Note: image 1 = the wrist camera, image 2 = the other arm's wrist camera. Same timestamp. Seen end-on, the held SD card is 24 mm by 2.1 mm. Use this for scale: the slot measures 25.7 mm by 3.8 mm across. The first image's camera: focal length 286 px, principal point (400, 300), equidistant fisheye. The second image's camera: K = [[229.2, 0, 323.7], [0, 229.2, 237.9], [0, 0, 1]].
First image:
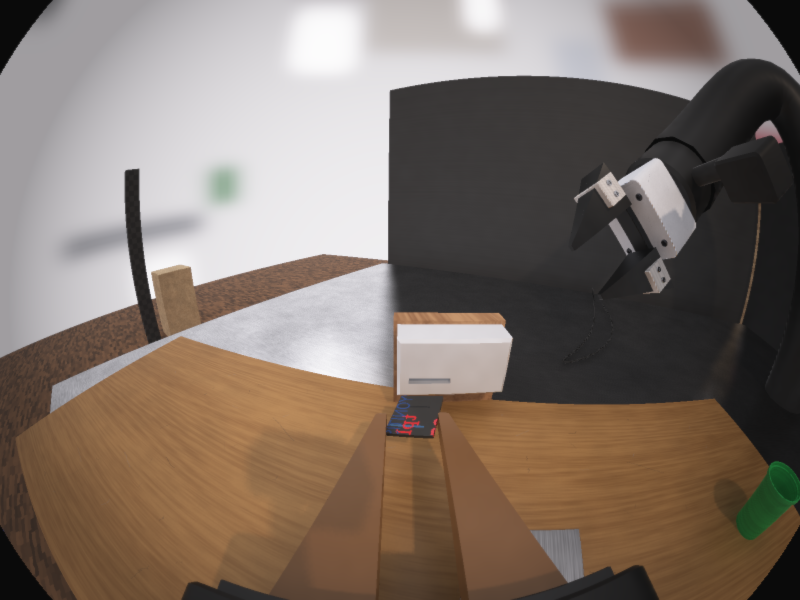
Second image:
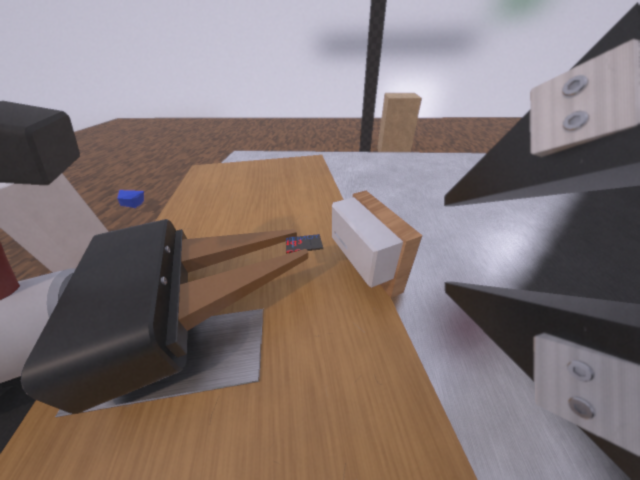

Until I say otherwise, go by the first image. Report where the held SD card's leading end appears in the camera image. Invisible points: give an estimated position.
(422, 397)

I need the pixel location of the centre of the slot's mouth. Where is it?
(429, 381)

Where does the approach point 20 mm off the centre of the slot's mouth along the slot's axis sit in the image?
(433, 401)

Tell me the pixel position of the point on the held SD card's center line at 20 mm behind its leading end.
(413, 420)

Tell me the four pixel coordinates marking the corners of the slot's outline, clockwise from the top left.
(408, 378), (450, 378), (450, 383), (408, 383)

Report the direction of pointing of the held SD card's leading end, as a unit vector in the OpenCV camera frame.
[0.27, -0.30, 0.92]

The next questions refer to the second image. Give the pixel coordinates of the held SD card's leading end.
(321, 241)

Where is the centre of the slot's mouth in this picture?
(340, 240)

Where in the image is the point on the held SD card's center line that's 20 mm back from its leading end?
(299, 243)

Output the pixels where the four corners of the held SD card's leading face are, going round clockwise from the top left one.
(319, 233), (323, 247), (323, 249), (319, 235)

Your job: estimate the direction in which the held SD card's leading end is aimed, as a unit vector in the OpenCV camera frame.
[0.99, -0.12, 0.11]

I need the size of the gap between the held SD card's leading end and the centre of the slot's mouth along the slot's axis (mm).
16.5

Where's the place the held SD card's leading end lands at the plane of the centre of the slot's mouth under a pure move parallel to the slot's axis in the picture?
(337, 236)

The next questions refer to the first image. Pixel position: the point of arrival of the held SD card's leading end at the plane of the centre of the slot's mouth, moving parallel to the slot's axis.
(420, 381)

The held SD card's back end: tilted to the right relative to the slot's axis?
no

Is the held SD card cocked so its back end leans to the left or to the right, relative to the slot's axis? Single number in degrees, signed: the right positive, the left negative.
-15

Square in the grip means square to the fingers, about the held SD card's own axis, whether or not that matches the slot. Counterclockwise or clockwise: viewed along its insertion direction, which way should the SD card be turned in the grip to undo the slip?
It should be turned clockwise in the grip.

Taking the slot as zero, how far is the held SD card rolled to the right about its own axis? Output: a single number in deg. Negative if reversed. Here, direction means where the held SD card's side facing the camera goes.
-10

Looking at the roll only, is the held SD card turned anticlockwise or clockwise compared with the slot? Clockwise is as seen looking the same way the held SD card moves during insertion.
anticlockwise

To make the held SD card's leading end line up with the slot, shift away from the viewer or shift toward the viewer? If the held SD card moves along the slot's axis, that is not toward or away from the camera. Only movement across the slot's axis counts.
away

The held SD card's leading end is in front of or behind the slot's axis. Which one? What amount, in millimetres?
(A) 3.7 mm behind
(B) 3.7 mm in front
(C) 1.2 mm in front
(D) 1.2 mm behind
C

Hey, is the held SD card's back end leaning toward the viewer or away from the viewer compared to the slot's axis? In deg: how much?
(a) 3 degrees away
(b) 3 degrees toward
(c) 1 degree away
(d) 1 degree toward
b

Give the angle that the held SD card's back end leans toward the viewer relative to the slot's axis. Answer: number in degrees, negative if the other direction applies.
3

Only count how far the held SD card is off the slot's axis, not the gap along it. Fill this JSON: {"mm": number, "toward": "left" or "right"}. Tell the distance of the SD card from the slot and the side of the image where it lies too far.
{"mm": 5.7, "toward": "left"}

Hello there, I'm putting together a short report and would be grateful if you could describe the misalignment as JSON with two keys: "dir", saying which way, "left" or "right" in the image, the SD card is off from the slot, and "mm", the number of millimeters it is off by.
{"dir": "left", "mm": 5.7}
